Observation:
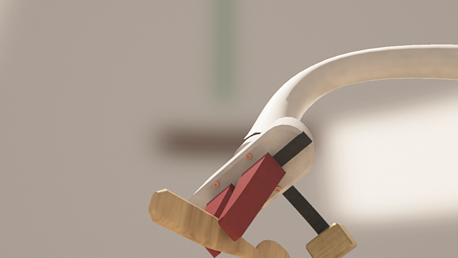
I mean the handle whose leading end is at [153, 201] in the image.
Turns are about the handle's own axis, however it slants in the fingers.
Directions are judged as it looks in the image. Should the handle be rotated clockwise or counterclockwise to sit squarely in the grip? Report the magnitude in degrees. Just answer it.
counterclockwise, 30°
